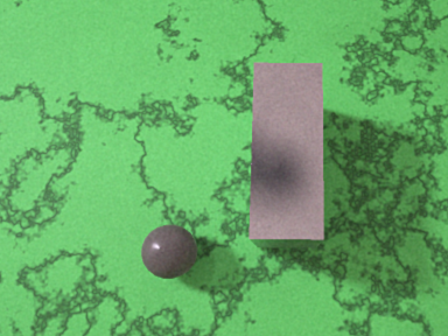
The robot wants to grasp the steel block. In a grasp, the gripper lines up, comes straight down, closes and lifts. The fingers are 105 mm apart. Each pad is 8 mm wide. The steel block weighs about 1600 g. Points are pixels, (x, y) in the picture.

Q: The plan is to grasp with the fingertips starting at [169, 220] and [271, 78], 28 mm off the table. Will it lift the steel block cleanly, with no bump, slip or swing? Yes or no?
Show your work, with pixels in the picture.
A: Way in: clear.
The fingers overlap it by 30 mm from their tips.
They meet a corner or a slope.
That's too steep for friction to hold.
Answer: No
